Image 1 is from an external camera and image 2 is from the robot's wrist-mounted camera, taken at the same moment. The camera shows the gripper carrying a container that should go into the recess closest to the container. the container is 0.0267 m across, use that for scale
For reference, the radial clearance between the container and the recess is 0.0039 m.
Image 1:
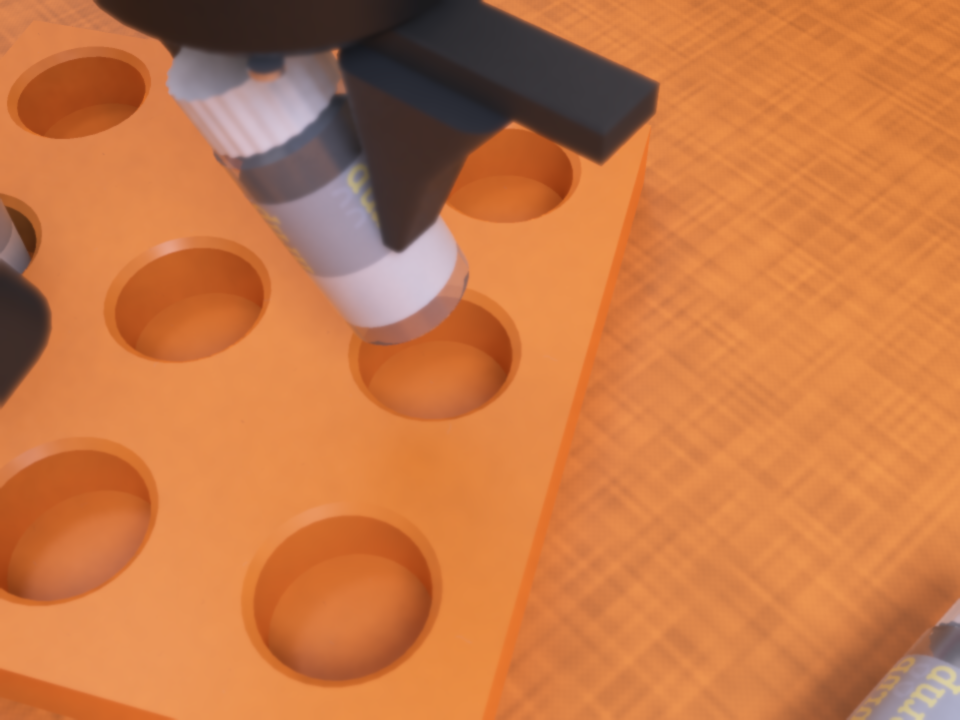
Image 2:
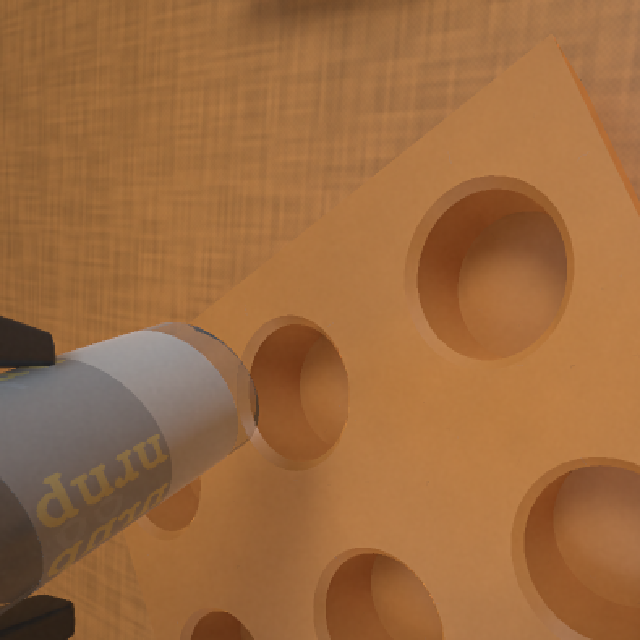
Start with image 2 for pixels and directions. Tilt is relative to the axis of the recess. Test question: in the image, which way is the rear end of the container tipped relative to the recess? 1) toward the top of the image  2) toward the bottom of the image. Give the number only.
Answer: 2

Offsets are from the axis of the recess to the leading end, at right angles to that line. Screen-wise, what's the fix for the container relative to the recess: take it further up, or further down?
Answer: Take it further down on the screen.

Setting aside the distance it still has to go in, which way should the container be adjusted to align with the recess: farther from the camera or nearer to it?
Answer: Farther

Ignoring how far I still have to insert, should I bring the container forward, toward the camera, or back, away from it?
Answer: I should bring it back.

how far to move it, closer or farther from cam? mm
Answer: farther, 8.1 mm

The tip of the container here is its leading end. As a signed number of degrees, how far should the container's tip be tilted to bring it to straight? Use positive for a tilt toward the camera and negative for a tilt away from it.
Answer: +12°
